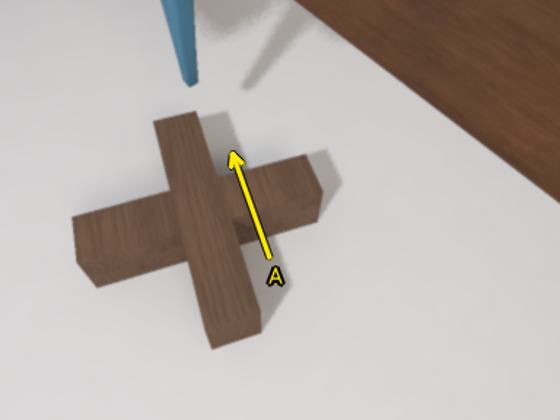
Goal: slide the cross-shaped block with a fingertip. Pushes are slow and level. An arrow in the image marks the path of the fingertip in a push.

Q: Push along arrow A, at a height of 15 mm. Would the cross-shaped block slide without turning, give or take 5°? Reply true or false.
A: false
